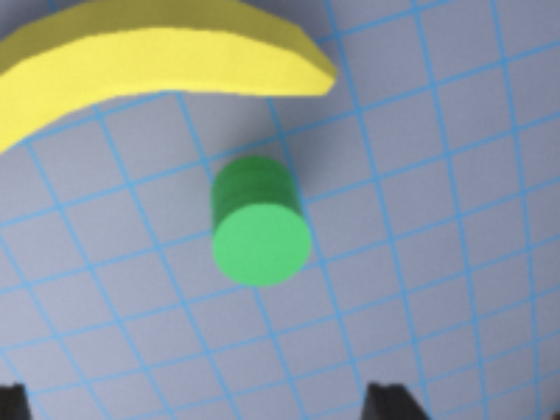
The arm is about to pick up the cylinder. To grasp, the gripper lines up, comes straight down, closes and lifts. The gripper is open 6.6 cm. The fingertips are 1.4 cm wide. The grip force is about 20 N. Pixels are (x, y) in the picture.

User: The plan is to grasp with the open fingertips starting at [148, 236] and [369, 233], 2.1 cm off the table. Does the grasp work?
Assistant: Yes.
